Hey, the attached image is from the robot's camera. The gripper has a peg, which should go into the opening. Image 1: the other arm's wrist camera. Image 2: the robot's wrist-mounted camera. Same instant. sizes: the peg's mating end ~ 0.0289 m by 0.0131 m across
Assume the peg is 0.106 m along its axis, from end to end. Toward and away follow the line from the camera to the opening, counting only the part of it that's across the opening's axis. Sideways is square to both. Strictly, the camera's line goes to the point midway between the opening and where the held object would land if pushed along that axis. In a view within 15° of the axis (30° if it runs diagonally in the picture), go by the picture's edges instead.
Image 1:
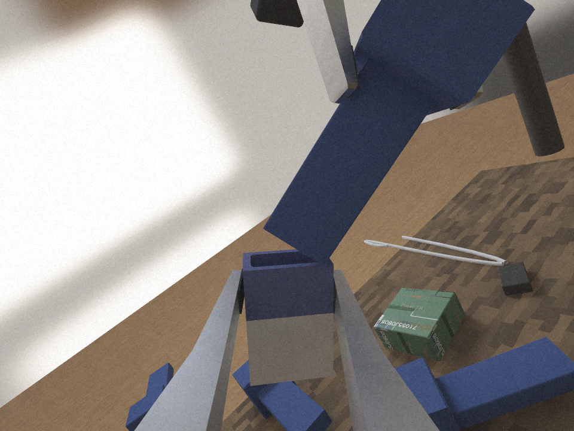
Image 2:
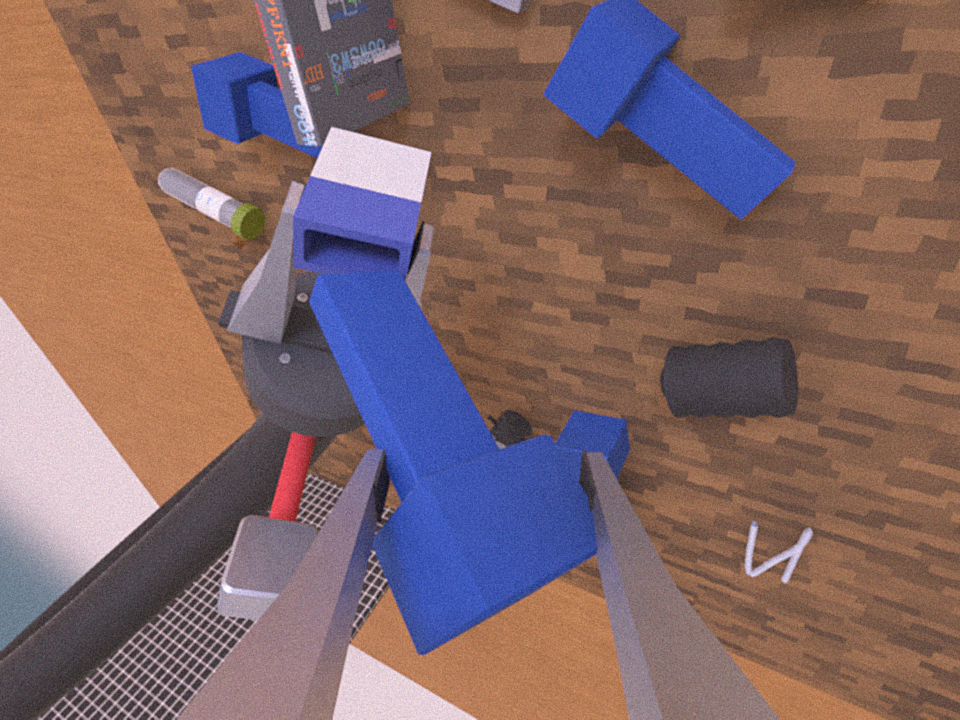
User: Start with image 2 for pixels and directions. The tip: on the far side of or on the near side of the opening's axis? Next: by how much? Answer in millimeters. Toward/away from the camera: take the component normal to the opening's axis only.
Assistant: far side, 4.4 mm

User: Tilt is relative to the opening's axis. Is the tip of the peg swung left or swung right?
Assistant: It's swung left.

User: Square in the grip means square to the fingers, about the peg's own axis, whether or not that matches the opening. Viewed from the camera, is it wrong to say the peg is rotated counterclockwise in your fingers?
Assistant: Yes

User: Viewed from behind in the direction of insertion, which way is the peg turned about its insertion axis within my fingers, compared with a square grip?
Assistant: Clockwise

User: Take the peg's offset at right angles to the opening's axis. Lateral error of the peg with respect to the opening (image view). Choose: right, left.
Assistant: Right

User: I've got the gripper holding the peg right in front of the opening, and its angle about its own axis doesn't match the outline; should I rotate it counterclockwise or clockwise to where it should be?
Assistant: Rotate it 12° counterclockwise.

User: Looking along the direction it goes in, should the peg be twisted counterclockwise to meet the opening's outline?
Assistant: Yes.
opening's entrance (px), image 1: [285, 258]
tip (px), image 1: [294, 243]
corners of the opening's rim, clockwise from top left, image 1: [250, 254], [316, 250], [323, 261], [250, 267]
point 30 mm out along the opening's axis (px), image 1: [283, 189]
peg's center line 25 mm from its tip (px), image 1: [327, 192]
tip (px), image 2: [355, 286]
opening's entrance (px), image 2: [351, 256]
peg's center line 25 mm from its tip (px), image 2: [386, 347]
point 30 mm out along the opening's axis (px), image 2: [331, 323]
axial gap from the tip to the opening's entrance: 8.2 mm
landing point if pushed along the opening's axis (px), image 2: [360, 269]
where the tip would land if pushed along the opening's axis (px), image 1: [295, 261]
